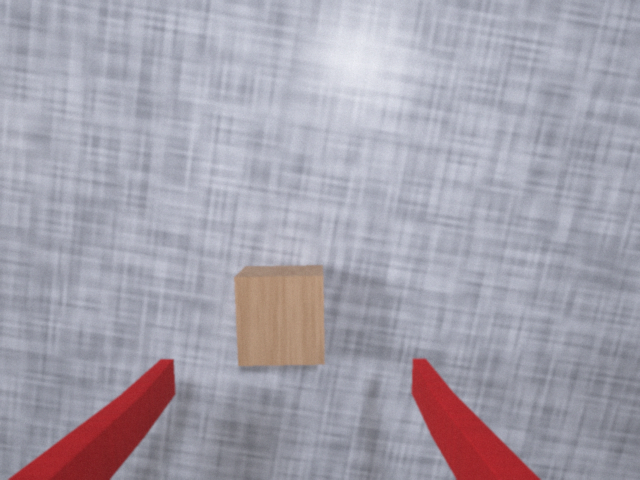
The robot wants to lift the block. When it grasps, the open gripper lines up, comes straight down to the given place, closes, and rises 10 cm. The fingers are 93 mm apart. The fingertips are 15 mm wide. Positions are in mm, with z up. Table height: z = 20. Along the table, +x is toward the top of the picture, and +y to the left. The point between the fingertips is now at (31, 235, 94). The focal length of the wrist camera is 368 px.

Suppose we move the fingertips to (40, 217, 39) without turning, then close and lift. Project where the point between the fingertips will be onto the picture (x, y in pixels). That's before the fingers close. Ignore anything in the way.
(333, 310)

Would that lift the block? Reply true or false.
false

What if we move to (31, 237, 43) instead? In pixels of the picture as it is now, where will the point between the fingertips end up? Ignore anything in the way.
(297, 329)

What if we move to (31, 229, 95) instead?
(309, 378)
